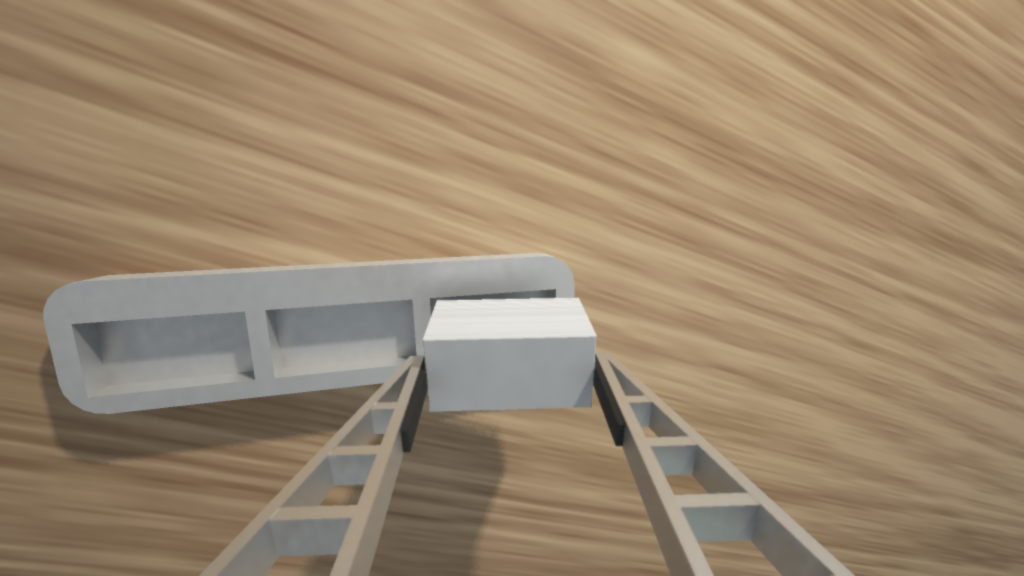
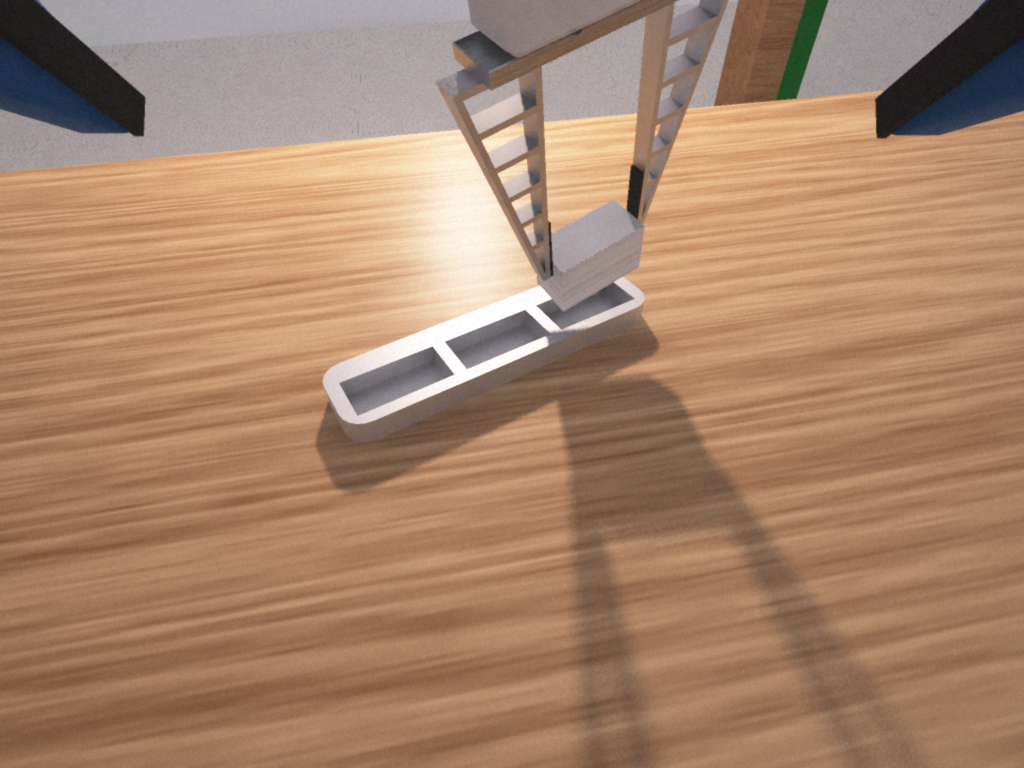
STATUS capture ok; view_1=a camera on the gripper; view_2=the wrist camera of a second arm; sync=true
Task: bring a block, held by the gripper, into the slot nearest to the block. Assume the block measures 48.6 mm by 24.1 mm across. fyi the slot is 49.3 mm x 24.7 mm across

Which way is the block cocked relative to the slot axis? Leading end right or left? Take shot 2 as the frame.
right
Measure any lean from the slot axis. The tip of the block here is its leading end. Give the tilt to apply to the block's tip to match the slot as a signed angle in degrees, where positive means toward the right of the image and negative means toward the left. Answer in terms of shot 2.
-3°
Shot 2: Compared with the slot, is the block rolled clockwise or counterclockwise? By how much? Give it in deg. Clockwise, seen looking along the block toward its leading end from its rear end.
0 deg
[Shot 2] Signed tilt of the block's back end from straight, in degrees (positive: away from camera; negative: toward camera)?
-15°
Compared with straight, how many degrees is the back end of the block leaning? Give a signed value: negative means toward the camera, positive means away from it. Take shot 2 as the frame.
-15°
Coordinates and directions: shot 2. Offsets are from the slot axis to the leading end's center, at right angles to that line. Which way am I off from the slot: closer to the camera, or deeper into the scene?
Deeper into the scene.
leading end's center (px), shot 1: [508, 330]
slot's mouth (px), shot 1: [496, 324]
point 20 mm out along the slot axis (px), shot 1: [507, 339]
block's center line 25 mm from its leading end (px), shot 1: [510, 367]
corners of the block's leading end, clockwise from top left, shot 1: [437, 300], [578, 297], [575, 358], [441, 362]
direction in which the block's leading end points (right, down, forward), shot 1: [-0.03, -0.35, 0.94]
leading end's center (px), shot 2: [587, 275]
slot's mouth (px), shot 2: [585, 302]
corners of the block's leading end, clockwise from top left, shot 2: [537, 283], [610, 241], [638, 267], [563, 311]
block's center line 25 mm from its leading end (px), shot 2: [588, 241]
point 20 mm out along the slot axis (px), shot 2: [588, 270]
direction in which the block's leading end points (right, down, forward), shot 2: [0.10, 0.50, 0.86]
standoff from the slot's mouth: 15.7 mm
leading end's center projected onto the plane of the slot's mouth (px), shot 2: [585, 299]
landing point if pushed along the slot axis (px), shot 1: [499, 319]
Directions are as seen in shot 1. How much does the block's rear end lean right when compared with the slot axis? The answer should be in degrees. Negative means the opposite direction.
-11
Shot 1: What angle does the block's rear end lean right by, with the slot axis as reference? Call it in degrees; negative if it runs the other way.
-11
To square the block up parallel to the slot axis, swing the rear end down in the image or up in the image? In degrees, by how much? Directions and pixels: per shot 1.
up, 10 deg
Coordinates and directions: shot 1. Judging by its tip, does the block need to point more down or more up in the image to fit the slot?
down
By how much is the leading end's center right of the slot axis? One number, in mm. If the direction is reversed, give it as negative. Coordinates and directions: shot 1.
1.5
